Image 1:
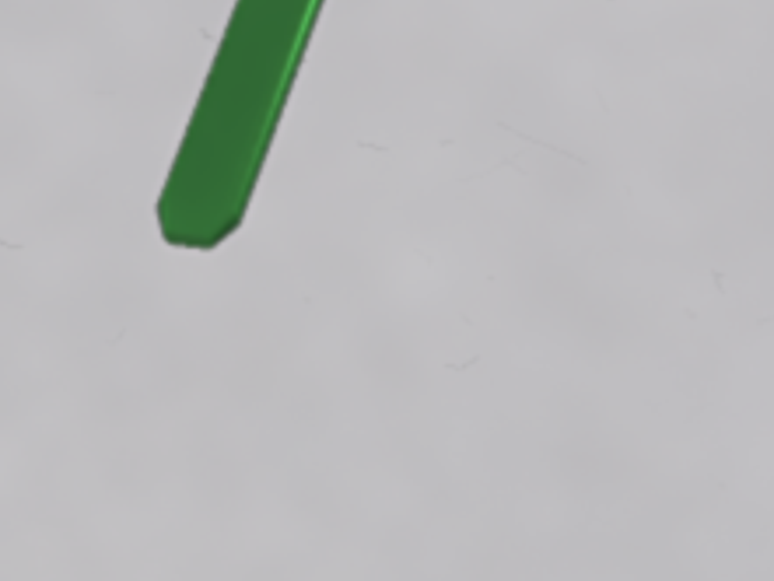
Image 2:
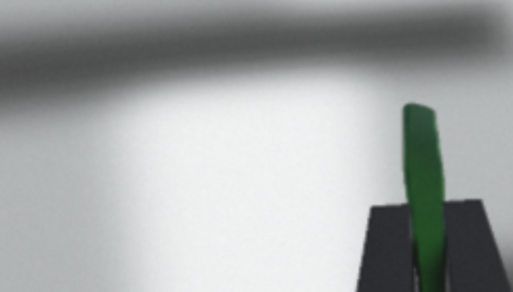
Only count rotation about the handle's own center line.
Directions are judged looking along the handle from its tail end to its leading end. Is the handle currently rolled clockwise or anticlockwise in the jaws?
clockwise
